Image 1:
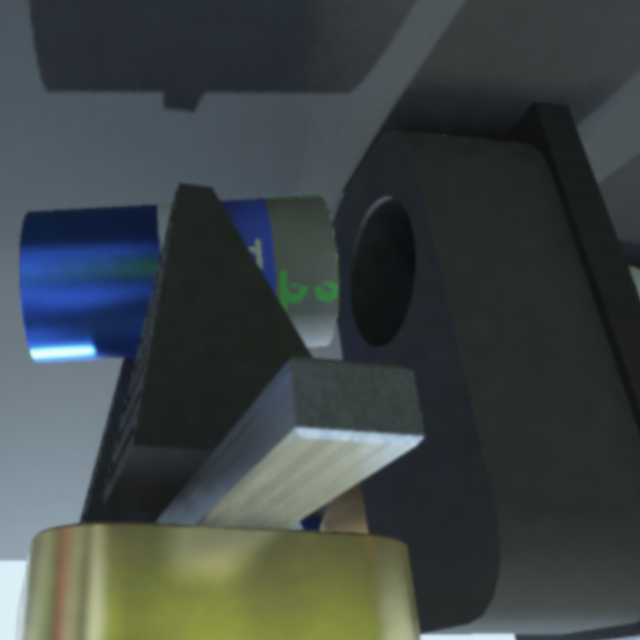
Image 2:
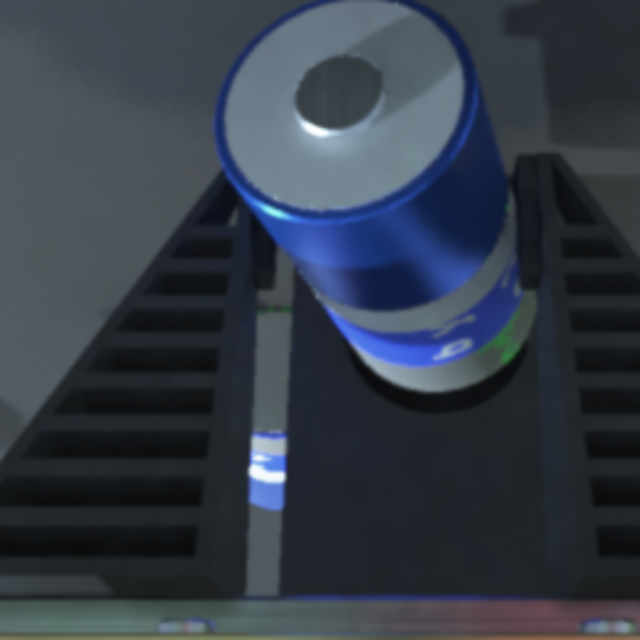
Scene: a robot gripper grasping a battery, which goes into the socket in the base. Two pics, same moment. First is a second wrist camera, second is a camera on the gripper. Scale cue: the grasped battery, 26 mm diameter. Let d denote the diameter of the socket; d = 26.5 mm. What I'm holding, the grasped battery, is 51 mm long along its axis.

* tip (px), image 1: (322, 270)
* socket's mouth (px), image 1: (379, 272)
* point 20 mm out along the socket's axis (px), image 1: (269, 264)
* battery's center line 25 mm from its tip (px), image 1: (178, 278)
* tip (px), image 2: (440, 298)
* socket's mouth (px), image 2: (436, 325)
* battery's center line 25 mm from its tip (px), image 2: (399, 215)
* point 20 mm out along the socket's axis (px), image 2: (436, 262)
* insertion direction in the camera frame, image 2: [0.03, 0.48, 0.88]
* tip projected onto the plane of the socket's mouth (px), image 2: (440, 330)
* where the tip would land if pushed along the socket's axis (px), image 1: (381, 274)
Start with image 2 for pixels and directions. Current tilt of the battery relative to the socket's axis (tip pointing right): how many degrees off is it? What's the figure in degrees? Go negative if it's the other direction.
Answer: 11
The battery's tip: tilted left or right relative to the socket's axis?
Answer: right
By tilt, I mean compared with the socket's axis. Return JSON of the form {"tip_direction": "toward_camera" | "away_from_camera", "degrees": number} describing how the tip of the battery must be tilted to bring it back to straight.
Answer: {"tip_direction": "toward_camera", "degrees": 2}
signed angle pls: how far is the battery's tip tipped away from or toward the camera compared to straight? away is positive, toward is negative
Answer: +2°
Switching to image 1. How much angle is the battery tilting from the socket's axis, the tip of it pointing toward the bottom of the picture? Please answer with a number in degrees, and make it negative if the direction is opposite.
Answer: -7
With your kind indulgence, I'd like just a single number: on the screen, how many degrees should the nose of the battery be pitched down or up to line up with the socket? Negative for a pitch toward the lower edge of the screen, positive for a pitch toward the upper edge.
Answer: -7°
